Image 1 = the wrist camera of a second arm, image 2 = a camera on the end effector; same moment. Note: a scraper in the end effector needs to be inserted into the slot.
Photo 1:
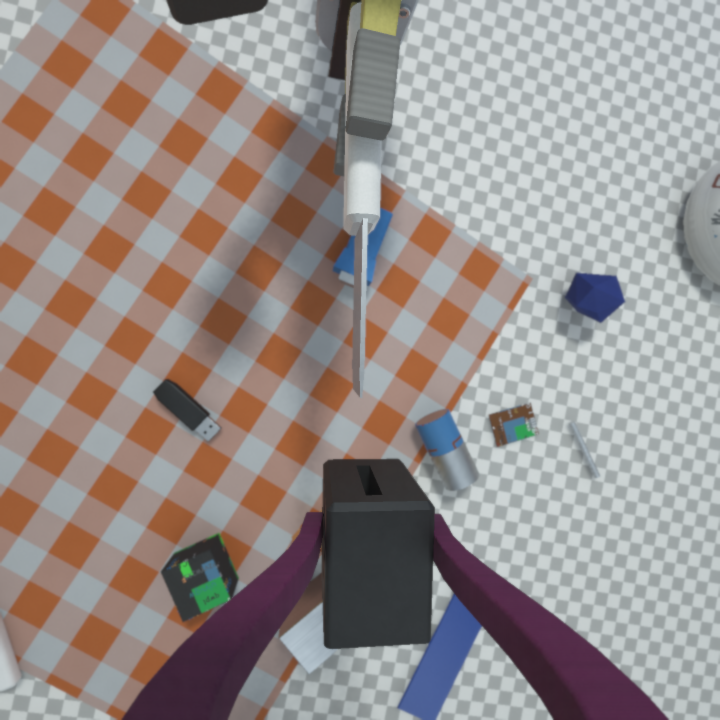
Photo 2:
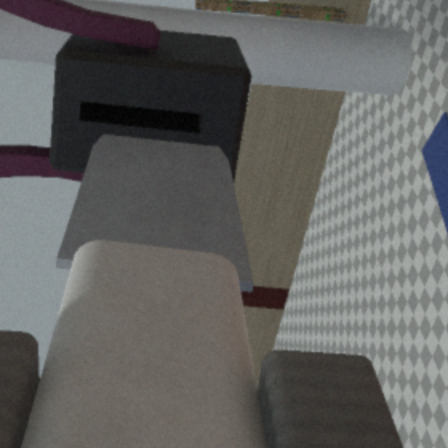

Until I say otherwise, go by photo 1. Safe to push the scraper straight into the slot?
No. Move the scraper 4 mm to the right and 4 mm nearer to the camera. Then guide it straight in.
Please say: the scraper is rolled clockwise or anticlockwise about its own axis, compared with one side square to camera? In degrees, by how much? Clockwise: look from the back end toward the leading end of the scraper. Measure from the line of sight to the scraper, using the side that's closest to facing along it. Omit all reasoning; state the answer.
6° anticlockwise
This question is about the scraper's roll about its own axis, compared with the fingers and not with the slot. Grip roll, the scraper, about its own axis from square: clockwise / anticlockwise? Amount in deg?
4° clockwise
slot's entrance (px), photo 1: (368, 478)
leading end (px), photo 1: (357, 393)
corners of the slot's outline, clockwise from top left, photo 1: (356, 465), (369, 465), (382, 495), (365, 495)
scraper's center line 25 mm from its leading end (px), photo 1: (358, 314)
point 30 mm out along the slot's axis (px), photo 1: (370, 382)
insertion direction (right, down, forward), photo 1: [-0.02, 1.00, 0.05]
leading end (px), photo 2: (160, 142)
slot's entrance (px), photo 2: (140, 117)
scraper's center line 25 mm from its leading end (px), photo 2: (158, 192)
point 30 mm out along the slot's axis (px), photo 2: (133, 163)
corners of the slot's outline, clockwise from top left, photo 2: (80, 101), (202, 113), (199, 133), (79, 120)
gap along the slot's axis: 26 mm
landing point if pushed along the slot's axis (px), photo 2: (162, 105)
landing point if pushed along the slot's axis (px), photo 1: (355, 474)
